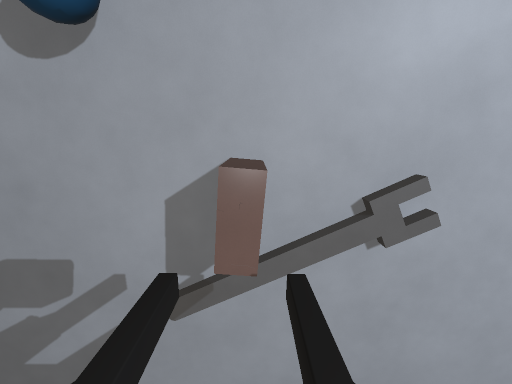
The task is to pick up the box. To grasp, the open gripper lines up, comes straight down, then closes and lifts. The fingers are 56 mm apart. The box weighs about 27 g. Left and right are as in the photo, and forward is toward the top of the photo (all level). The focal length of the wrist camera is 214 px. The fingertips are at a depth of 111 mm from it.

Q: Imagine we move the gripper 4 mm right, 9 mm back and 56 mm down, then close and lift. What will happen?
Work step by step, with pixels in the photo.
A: Open fingertips: [209, 248] and [280, 249]
Their height above the table: 25 mm
Way in: clear.
The fingers overlap it by 35 mm from their tips.
Width at the pads: 26 mm
Once gripped, the pads press on it head-on.
Weight: about 27 g
Center of mass: [241, 208], 32 mm horizontally from the middle of where it's gripped
The pads can hold that.
Answer: It's held firmly, and lifts cleanly.
